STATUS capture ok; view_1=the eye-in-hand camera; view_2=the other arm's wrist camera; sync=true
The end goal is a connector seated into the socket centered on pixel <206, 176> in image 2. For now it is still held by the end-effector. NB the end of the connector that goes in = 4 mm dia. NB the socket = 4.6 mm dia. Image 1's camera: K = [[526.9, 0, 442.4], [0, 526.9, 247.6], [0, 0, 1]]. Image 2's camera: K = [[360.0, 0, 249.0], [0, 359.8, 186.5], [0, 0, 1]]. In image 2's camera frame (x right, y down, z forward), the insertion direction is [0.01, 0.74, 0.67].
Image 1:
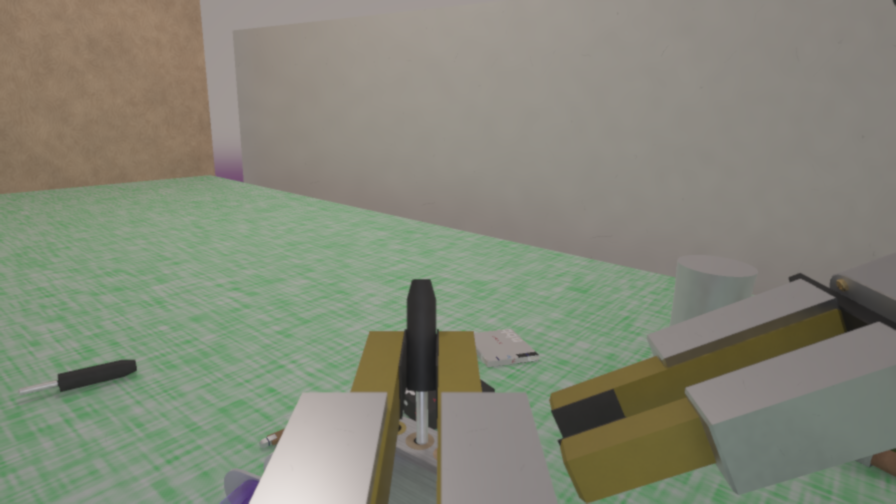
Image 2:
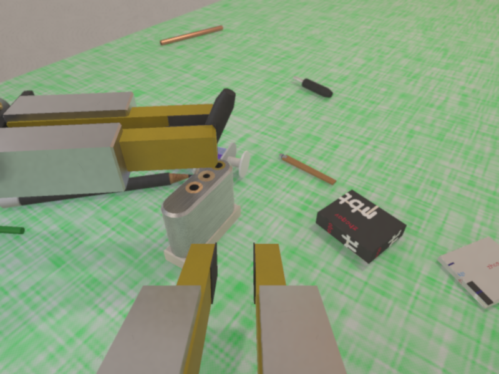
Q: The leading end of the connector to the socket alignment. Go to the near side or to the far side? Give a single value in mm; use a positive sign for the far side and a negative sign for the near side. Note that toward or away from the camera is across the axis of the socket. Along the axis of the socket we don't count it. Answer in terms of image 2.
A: 0.3

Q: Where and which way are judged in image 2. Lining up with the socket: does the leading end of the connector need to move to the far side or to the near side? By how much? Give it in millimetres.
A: far side, 0.3 mm

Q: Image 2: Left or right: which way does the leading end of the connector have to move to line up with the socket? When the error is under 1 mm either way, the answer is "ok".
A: right
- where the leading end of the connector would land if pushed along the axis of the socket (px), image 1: (422, 453)
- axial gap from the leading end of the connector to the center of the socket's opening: 3.9 mm
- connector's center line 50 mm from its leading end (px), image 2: (224, 102)
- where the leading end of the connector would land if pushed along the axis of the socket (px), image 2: (195, 177)
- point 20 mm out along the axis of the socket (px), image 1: (420, 391)
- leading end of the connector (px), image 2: (194, 172)
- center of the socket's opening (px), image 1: (419, 440)
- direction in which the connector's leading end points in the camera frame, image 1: [0.01, 0.99, -0.16]
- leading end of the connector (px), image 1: (422, 443)
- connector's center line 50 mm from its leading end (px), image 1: (421, 298)
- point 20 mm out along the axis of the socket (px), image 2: (203, 149)

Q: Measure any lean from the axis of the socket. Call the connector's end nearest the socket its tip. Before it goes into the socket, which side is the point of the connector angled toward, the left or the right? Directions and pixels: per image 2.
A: It's angled toward the left.

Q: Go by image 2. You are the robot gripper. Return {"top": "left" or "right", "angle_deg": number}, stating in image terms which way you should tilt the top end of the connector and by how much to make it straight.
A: {"top": "left", "angle_deg": 25}
